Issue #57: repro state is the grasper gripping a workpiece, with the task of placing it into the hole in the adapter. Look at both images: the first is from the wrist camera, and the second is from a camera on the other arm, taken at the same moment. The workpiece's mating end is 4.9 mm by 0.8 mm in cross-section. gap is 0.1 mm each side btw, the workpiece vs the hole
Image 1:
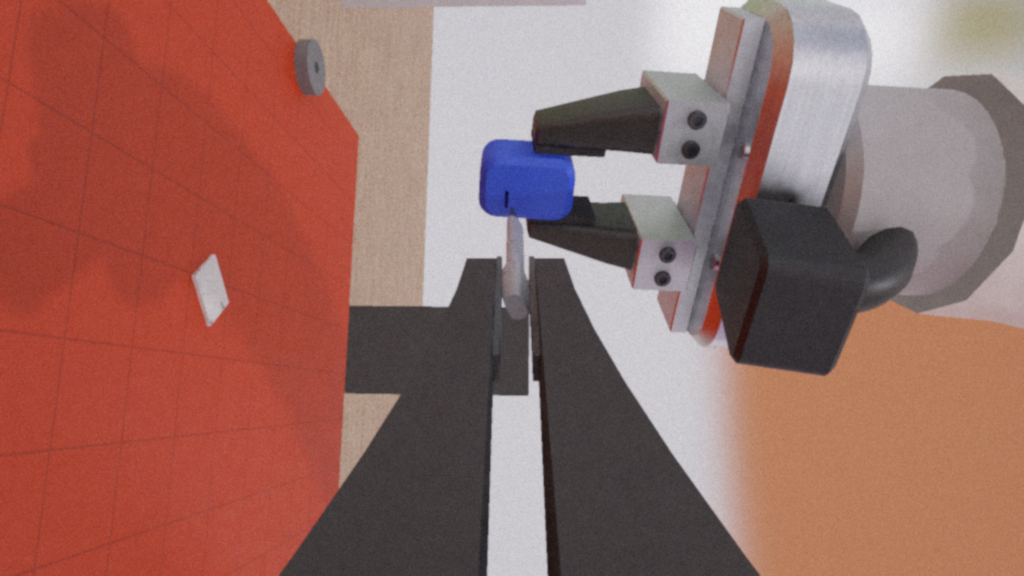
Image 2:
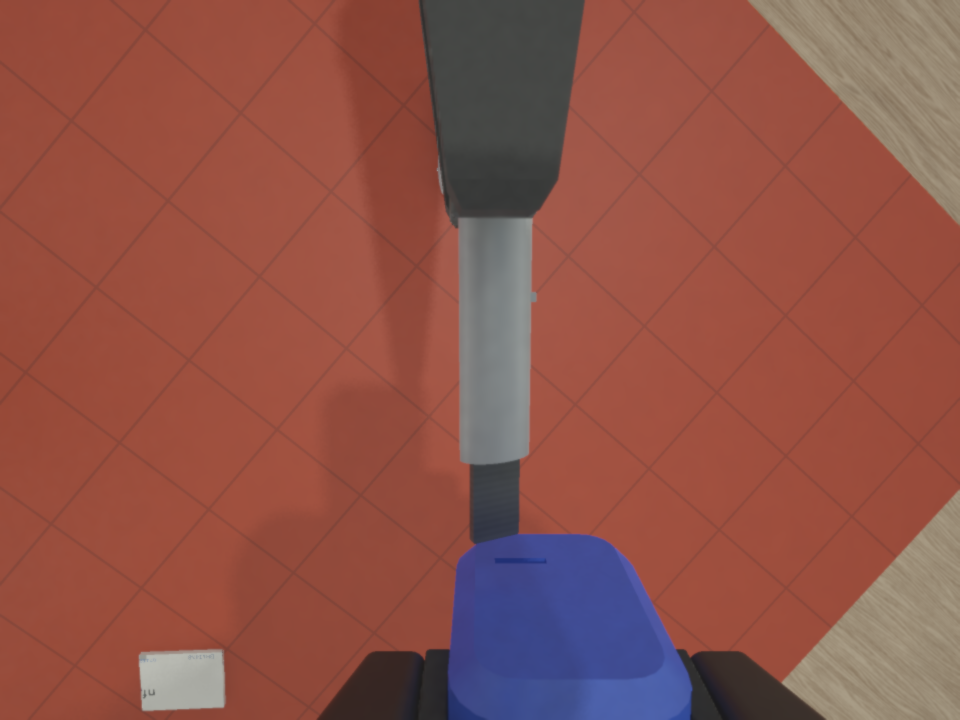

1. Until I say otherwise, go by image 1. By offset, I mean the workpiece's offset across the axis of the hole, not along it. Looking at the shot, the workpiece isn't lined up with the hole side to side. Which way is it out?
Right

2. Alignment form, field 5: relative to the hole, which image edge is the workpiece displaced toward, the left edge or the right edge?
Right edge

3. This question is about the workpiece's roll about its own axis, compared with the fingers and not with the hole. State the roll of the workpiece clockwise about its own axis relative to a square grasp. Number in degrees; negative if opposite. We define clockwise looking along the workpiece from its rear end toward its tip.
-23

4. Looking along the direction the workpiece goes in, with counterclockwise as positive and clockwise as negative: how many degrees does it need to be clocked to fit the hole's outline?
-27°

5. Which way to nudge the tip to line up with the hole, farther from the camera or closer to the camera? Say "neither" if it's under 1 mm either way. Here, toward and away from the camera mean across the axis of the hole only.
closer

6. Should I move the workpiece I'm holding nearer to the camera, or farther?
I should move it nearer.
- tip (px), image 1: (514, 214)
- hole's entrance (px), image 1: (506, 199)
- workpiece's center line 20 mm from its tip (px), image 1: (515, 247)
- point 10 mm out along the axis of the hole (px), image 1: (506, 214)
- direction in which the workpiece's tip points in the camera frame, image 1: [0.00, -0.52, 0.85]
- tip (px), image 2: (494, 537)
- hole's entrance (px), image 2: (520, 560)
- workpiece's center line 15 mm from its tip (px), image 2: (495, 382)
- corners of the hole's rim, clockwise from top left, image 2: (494, 558), (545, 558), (546, 563), (494, 563)
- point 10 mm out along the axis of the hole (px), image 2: (521, 465)
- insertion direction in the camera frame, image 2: [0.00, 0.99, 0.16]
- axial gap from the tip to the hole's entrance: 3.7 mm
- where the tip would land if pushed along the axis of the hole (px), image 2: (494, 573)
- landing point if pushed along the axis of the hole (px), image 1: (514, 208)
